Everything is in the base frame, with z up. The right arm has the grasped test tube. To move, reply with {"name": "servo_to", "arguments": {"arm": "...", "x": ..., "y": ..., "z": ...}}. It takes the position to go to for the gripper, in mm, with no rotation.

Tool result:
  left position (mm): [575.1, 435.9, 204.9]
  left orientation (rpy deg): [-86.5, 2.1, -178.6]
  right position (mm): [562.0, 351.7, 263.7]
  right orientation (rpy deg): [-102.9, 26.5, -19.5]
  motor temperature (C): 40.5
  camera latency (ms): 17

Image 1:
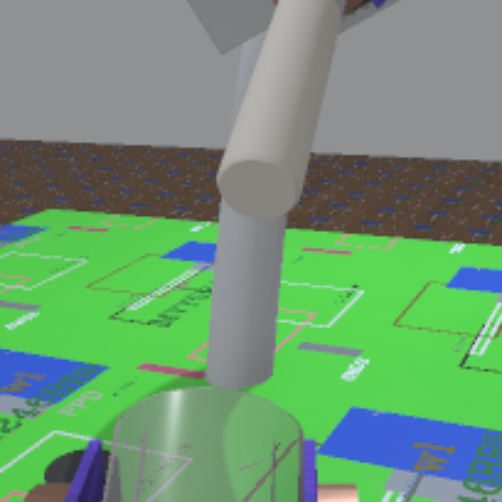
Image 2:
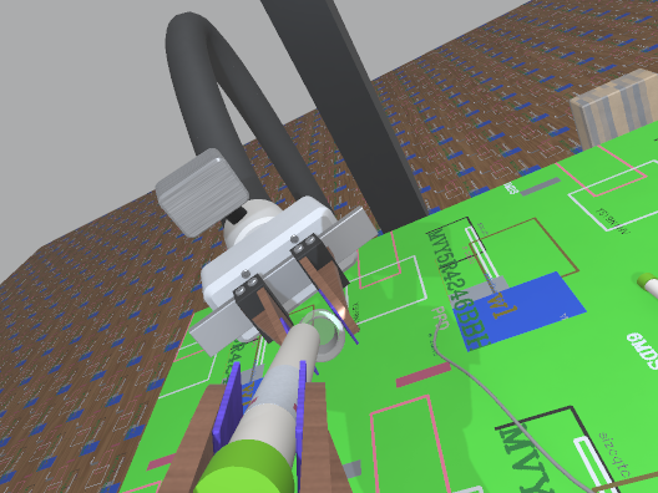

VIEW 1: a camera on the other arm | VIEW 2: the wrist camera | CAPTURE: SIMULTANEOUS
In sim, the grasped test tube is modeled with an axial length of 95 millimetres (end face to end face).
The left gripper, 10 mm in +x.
{"name": "servo_to", "arguments": {"arm": "left", "x": 585.1, "y": 435.9, "z": 204.9}}

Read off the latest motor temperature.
40.5 C
